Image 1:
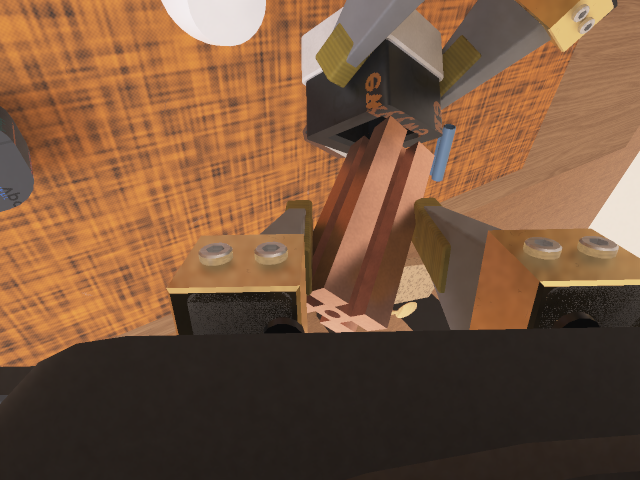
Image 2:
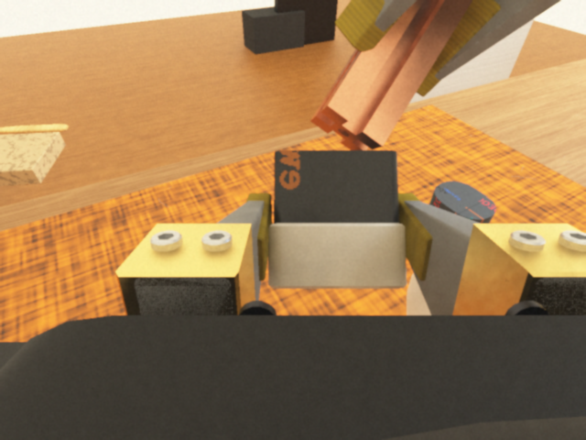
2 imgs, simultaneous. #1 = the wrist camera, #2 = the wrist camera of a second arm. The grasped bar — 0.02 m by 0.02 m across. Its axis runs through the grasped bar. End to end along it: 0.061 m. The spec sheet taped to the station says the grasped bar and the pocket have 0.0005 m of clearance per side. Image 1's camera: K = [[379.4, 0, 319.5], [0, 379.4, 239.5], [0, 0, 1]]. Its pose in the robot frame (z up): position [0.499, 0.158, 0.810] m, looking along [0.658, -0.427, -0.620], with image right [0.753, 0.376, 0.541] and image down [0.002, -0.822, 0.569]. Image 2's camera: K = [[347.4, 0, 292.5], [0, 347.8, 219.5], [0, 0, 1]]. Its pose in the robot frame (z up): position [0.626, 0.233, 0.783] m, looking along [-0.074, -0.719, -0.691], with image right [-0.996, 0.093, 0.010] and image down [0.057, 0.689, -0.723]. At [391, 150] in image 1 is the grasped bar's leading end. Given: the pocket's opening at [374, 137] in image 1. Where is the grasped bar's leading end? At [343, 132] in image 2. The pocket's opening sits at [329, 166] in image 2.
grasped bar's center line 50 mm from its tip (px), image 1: [345, 277]
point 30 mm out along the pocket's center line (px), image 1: [377, 219]
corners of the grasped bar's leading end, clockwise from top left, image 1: [350, 145], [390, 115], [434, 155], [391, 180]
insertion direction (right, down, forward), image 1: [-0.02, -0.99, 0.12]
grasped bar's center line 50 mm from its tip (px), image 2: [424, 3]
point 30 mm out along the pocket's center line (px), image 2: [329, 81]
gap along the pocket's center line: 8 mm
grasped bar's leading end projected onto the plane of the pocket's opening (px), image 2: [344, 158]
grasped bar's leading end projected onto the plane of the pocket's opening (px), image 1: [390, 126]
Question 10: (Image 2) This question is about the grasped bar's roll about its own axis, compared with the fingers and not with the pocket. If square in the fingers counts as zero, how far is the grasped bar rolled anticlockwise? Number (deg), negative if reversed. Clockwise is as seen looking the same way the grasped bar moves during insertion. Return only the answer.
-35
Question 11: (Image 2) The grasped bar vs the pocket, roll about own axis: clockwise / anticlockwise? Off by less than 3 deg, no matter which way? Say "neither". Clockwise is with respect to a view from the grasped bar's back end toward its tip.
anticlockwise
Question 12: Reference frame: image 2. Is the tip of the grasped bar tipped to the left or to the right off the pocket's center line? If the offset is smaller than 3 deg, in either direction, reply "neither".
left
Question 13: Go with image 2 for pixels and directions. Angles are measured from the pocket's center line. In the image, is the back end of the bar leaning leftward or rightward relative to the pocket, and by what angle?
Rightward, 32°
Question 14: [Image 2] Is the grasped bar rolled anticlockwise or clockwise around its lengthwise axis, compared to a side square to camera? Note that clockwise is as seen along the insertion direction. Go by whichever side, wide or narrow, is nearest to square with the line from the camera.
anticlockwise
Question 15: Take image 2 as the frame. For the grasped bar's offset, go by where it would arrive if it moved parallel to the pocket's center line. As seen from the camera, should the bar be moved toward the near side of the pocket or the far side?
far
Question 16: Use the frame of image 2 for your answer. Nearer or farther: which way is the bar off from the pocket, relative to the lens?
Nearer
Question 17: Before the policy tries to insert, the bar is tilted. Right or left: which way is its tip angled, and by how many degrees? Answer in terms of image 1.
Right, 16 degrees
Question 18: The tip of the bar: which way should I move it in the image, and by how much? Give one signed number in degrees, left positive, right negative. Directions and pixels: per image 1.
16°
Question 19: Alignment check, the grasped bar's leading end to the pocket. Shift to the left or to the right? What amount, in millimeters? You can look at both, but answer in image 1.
left, 5 mm
